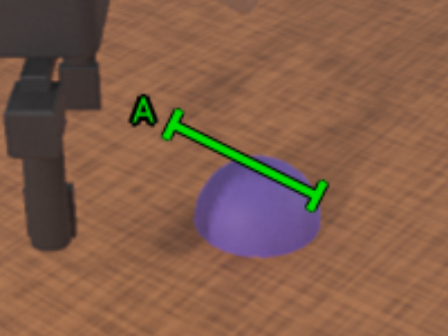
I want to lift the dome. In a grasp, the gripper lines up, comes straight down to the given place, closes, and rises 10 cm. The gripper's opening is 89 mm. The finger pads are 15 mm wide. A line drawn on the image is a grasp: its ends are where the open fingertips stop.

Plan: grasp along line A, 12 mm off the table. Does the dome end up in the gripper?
No.
